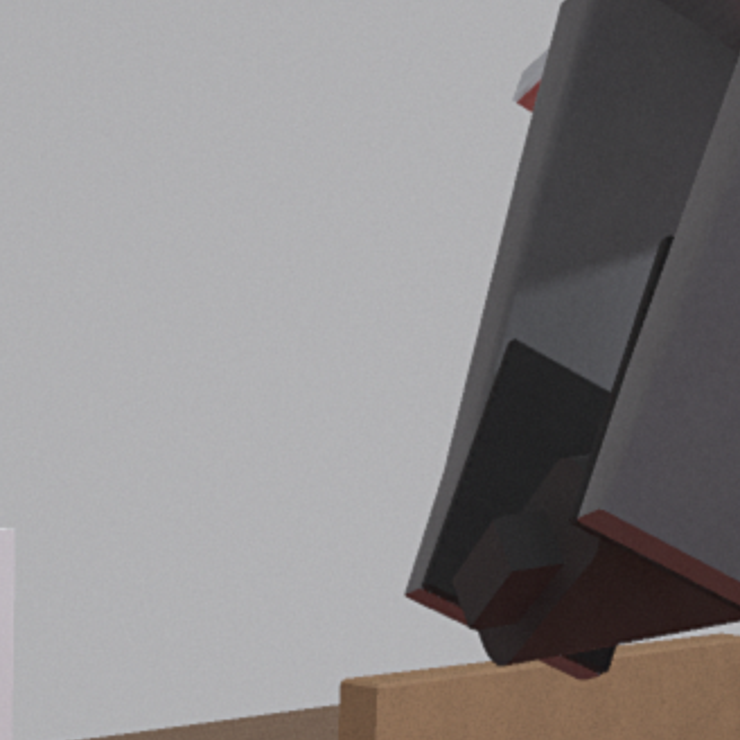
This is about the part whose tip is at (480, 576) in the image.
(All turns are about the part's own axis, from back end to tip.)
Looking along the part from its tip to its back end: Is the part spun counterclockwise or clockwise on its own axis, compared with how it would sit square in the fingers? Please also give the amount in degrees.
counterclockwise, 17 degrees
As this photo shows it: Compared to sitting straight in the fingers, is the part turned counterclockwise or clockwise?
counterclockwise
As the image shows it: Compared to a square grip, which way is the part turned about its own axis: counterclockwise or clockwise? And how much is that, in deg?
counterclockwise, 17 degrees
